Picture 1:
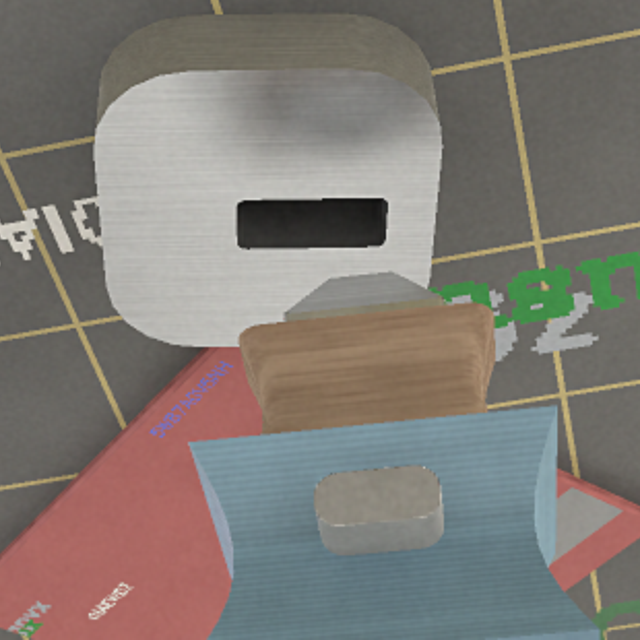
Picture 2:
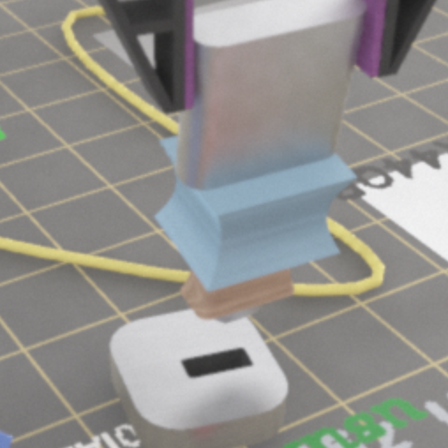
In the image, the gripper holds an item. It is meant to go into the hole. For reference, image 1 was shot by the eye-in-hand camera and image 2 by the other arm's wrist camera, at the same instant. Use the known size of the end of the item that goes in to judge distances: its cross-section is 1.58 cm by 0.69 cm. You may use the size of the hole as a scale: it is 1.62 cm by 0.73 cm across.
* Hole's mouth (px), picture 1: (311, 223)
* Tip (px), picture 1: (362, 283)
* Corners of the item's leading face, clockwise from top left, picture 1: (327, 278), (394, 271), (396, 288), (330, 295)
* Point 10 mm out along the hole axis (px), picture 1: (316, 291)
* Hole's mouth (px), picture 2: (216, 362)
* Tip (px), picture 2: (234, 316)
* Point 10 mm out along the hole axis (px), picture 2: (218, 329)
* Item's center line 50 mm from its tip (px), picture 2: (260, 134)
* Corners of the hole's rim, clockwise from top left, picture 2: (179, 359), (243, 346), (254, 365), (189, 379)
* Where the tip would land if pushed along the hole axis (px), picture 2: (231, 353)
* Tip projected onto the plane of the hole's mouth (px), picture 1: (354, 208)
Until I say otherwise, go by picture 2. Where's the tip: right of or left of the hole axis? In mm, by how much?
Right, 3 mm
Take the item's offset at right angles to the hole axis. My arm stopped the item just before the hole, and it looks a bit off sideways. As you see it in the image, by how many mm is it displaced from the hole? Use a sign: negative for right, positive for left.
-3 mm
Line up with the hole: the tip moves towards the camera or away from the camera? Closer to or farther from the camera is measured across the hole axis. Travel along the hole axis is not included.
Towards
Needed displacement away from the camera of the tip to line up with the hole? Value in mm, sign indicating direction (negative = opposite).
-4
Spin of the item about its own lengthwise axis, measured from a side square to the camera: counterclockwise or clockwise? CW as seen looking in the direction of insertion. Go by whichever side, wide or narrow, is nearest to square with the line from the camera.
Counterclockwise
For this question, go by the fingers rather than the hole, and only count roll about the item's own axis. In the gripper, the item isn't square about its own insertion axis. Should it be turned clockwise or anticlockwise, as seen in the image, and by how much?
clockwise, 7°
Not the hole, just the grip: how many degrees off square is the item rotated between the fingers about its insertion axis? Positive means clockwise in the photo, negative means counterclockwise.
-7°
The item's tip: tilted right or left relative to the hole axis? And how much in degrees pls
Left, 3°
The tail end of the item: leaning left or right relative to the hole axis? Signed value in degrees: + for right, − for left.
3
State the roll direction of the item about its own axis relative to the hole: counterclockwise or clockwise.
Counterclockwise
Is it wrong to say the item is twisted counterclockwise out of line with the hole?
No
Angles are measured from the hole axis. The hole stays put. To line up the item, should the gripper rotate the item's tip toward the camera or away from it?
Rotate the tip 6° toward the camera.
